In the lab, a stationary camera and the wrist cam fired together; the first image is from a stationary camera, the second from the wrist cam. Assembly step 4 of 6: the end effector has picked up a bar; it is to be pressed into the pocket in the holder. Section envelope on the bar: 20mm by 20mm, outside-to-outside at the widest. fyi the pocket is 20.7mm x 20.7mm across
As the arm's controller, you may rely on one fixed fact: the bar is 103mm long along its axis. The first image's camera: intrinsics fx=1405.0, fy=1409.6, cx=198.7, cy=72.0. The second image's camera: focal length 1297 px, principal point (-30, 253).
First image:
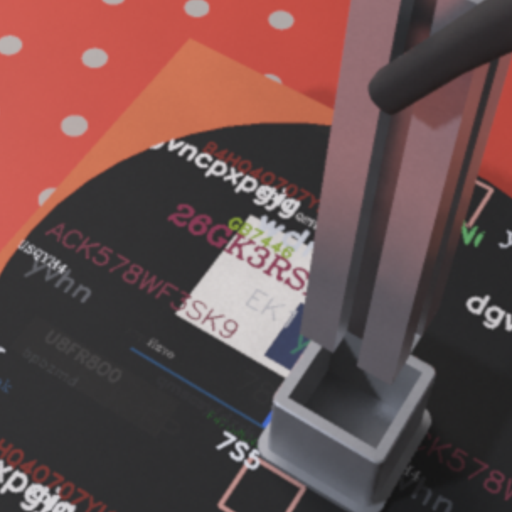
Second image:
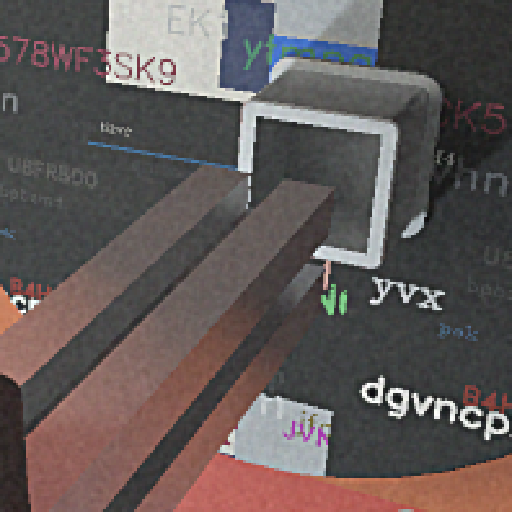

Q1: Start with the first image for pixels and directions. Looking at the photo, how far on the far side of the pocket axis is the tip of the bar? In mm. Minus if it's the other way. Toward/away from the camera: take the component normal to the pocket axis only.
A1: 0.0

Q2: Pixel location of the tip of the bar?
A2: (369, 321)

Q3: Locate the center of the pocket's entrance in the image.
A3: (355, 384)

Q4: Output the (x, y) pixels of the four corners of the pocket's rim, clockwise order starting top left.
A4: (336, 324), (422, 372), (376, 449), (287, 397)

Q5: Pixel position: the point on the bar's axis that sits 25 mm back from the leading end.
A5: (385, 249)

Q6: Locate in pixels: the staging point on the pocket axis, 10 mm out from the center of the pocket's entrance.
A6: (360, 360)

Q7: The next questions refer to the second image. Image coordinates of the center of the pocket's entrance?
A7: (311, 184)

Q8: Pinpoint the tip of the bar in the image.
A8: (261, 238)

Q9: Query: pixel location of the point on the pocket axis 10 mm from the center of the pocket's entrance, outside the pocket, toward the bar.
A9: (292, 204)

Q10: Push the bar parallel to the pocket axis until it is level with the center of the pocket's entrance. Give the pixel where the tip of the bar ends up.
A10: (311, 184)

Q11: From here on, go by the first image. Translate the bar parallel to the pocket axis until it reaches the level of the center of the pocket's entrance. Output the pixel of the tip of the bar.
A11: (355, 384)
